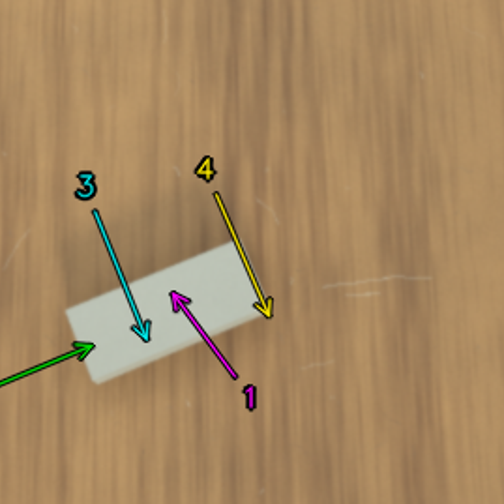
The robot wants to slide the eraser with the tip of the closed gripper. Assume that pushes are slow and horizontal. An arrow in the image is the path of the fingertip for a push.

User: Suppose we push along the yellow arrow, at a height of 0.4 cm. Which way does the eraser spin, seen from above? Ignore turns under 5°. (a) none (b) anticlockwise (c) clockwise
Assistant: c
